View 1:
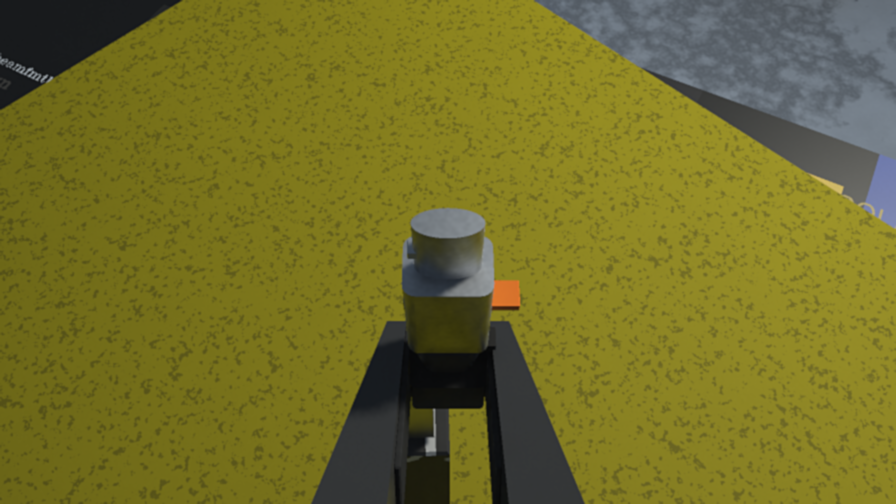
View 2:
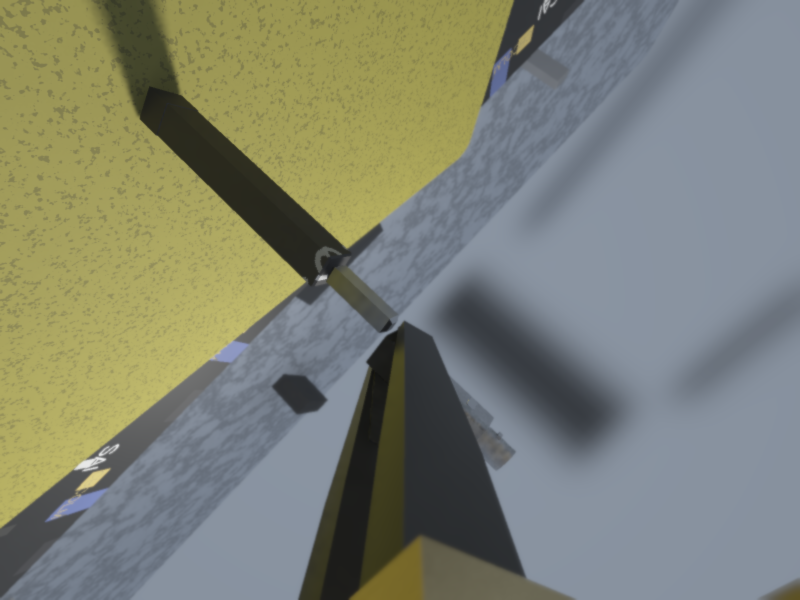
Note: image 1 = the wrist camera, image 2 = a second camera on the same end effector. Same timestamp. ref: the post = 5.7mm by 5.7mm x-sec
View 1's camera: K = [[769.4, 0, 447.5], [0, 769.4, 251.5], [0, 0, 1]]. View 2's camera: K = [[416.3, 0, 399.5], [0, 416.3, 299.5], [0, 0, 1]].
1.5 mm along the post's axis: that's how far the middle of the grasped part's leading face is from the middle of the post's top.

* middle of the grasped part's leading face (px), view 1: [447, 375]
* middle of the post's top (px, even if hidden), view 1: [414, 376]
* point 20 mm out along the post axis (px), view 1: [409, 324]
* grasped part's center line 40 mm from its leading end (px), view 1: [447, 248]
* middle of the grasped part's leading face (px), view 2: [384, 343]
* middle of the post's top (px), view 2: [392, 326]
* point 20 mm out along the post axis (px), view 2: [443, 375]
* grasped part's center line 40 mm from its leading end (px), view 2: [489, 445]
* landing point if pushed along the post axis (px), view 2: [380, 340]
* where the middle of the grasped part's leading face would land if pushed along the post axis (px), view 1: [447, 379]
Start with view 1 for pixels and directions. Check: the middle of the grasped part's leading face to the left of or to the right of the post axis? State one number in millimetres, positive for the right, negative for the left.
5.5
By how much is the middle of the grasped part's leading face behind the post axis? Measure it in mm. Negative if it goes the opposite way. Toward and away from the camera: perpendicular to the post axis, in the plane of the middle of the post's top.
-0.8
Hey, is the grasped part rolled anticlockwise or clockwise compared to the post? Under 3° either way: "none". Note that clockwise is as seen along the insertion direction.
none
